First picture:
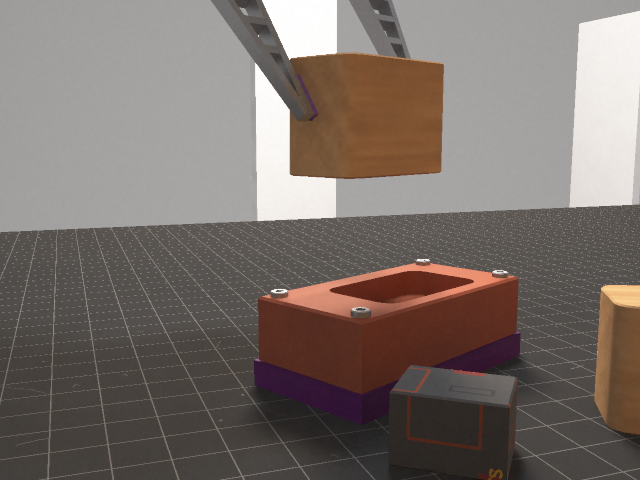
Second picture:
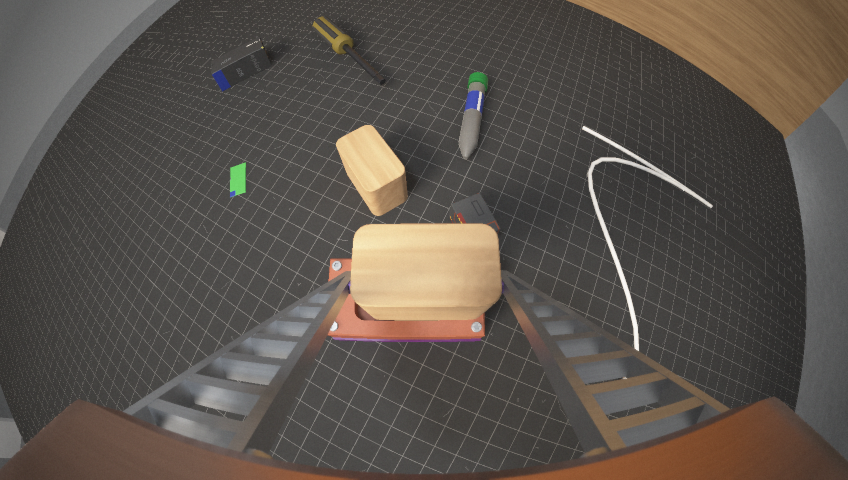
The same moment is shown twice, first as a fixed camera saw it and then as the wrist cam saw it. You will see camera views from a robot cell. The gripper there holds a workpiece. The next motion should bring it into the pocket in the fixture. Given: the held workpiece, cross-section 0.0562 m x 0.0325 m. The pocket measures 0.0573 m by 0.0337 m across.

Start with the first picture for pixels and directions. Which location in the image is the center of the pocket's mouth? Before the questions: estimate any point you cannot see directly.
(403, 285)
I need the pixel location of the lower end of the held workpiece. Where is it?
(367, 173)
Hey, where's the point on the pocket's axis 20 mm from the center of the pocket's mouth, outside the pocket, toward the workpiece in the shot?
(404, 234)
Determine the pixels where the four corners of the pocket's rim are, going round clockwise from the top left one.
(321, 290), (413, 269), (481, 280), (391, 305)
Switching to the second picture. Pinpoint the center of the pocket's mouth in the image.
(400, 294)
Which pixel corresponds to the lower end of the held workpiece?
(426, 287)
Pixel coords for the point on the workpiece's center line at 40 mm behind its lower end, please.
(425, 263)
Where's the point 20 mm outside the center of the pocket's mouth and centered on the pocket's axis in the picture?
(397, 287)
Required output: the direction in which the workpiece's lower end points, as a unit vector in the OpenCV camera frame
[0.01, 0.36, 0.93]
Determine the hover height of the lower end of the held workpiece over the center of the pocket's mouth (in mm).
43.8 mm
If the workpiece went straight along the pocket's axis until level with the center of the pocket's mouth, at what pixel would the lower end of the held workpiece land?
(426, 302)
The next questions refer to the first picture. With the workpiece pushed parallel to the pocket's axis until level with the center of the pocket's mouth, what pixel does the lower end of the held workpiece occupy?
(366, 289)
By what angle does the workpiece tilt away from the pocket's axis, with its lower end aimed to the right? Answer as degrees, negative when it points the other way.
0.0
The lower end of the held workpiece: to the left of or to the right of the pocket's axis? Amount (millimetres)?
Left, 14.3 mm
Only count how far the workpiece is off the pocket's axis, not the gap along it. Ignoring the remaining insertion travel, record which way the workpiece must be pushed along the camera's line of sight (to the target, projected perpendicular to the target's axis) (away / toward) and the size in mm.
Away, 9.0 mm
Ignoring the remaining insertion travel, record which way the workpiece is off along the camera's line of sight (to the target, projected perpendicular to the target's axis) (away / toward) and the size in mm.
Toward, 9.0 mm
